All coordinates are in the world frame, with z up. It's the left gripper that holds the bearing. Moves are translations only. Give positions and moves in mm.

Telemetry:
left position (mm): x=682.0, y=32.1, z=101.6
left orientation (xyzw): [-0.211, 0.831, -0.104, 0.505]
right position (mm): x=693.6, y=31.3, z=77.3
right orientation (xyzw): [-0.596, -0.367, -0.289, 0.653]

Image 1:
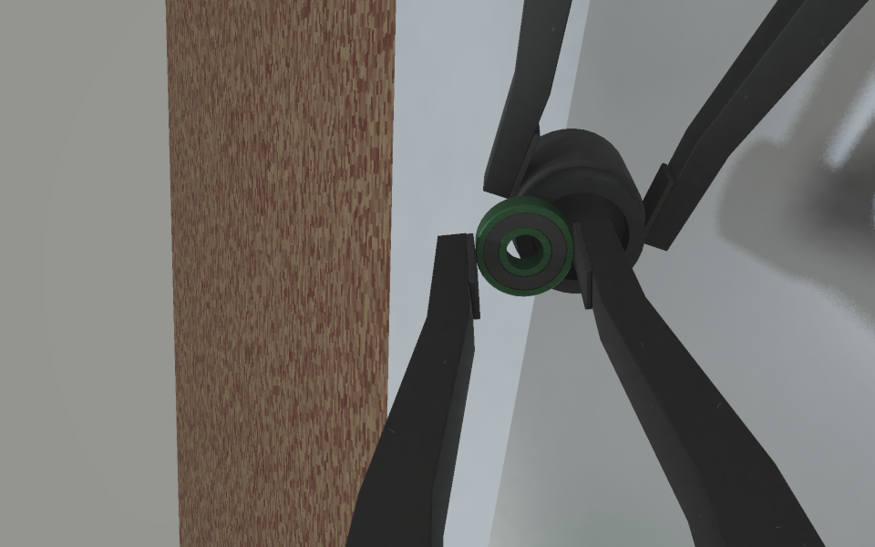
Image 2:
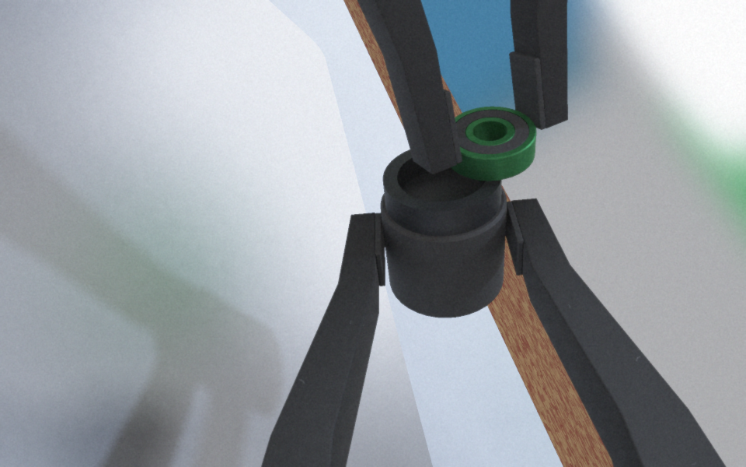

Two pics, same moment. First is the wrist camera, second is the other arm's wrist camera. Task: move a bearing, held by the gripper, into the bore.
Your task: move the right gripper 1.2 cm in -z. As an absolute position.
x=693.6, y=31.3, z=65.3
